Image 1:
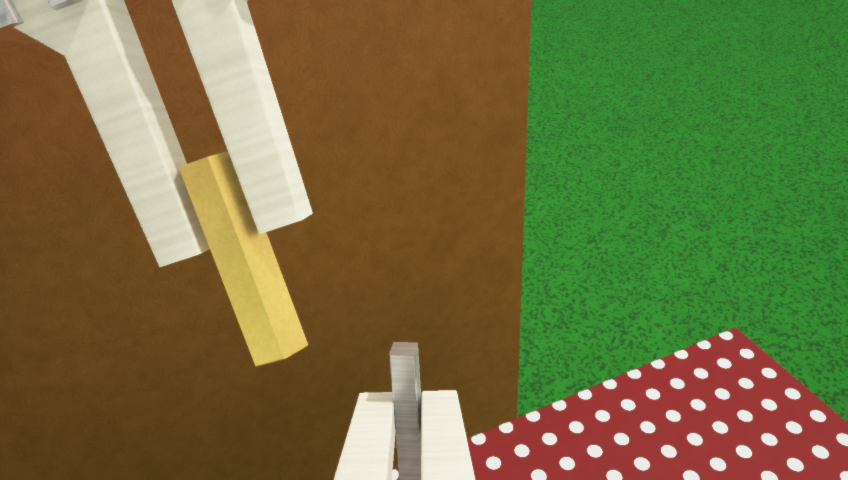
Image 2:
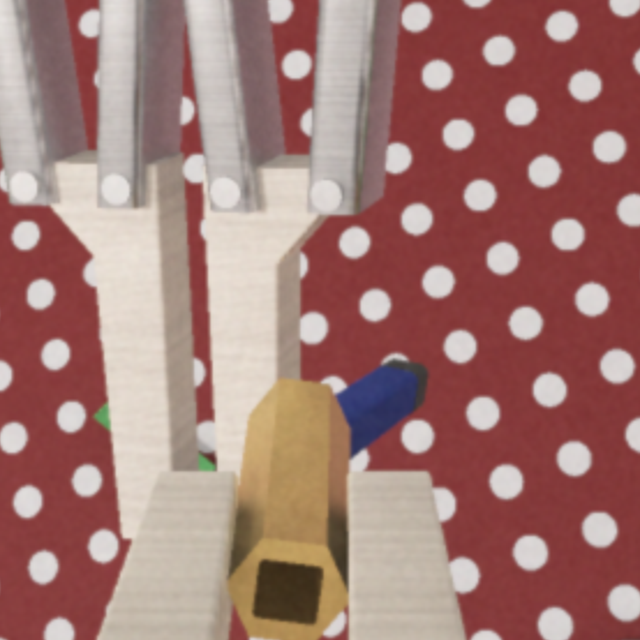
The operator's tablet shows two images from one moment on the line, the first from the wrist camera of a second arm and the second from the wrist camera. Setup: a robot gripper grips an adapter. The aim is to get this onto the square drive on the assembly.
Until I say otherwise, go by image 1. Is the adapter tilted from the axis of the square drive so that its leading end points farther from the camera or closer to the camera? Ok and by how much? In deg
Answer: 15° closer
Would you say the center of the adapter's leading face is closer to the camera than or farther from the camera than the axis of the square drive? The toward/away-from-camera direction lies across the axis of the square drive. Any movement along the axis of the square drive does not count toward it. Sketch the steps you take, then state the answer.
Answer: Image 1: leading end at (280, 353), square drive at (403, 348)
Image 2: leading end at (299, 420), square drive at (161, 552)
Let g be the gap along the axis, d the offset away from image 1's camera, and s the offset to the right in image 1
s ≈ -27.8 mm
In image 1 it looks 1.0 mm out along the axis: 0.86 g + 0.51 d + 0.05 s = 1.0
In image 2 it looks -3.7 mm across the axis (down is positive): 0.88 d - 0.47 s = -3.7
Solving: g = 14.1 mm, d = -19.1 mm
So: closer
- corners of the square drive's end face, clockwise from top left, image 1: (393, 341), (418, 342), (414, 355), (388, 355)
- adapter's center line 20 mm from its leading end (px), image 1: (247, 264)
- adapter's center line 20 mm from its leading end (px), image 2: (294, 491)
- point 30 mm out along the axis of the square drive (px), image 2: (69, 616)
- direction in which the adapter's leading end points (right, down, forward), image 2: [0.03, -0.23, 0.97]
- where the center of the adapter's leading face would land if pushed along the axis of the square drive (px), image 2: (329, 401)
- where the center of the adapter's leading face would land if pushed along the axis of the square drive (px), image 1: (288, 408)
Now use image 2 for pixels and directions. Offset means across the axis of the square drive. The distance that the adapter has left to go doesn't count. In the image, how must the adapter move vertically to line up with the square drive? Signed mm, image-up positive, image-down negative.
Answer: -22.7 mm
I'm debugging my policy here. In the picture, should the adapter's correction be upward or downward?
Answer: Downward
